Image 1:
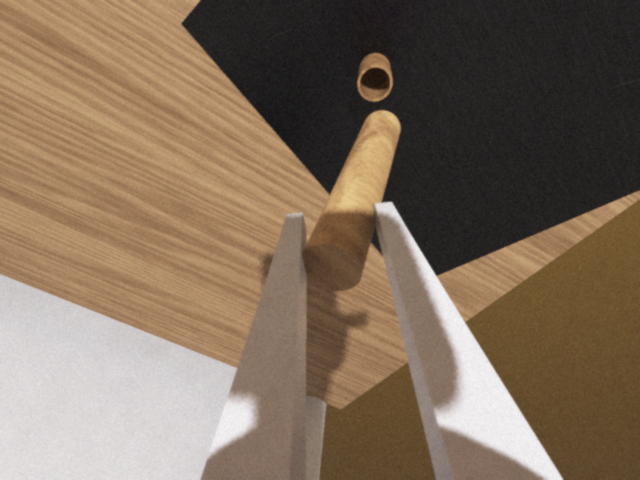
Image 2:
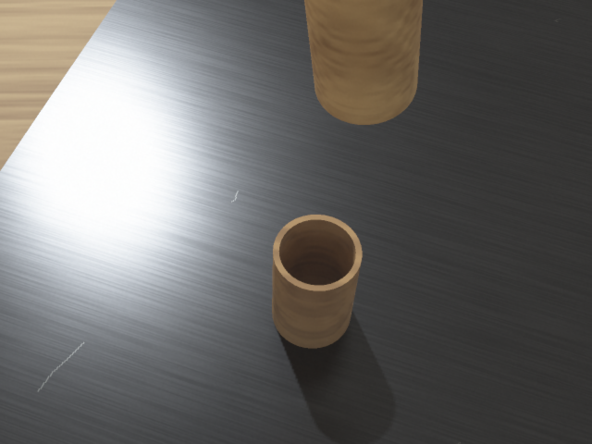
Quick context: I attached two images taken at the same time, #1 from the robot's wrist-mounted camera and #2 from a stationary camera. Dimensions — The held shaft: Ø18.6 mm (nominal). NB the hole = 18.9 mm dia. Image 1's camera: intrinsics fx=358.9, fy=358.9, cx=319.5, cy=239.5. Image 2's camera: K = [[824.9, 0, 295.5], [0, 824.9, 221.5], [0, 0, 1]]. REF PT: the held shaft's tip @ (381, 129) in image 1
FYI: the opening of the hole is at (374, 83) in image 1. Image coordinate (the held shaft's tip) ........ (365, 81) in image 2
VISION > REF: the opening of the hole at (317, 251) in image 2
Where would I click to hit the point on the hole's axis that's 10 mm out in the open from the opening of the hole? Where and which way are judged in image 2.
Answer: (319, 229)

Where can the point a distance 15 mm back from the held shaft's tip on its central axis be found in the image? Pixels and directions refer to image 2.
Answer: (364, 27)

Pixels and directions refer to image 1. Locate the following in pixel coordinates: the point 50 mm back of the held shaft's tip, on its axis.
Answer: (363, 178)

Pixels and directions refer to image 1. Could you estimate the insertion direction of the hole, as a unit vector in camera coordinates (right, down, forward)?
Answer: [0.11, -0.62, 0.78]

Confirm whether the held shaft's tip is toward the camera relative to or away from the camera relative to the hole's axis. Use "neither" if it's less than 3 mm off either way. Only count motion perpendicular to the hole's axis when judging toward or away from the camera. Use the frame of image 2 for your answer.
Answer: neither

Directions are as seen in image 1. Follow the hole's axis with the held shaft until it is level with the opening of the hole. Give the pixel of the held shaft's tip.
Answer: (379, 91)

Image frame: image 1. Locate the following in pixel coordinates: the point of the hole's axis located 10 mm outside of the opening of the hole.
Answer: (375, 88)

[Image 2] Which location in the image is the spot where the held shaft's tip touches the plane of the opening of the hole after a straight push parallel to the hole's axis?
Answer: (339, 259)

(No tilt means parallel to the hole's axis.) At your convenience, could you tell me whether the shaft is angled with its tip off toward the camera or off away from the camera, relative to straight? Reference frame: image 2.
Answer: Away

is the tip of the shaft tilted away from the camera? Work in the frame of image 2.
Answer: yes

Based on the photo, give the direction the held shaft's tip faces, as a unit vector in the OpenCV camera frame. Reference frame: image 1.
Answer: [0.27, -0.62, 0.73]

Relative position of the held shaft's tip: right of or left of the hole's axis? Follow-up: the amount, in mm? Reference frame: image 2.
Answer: Right, 5.6 mm

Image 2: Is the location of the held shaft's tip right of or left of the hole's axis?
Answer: Right

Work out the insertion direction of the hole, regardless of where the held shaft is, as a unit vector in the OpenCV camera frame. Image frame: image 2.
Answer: [-0.03, 0.55, 0.84]

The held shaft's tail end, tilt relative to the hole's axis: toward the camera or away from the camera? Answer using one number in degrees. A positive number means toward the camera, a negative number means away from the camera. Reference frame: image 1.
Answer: 0
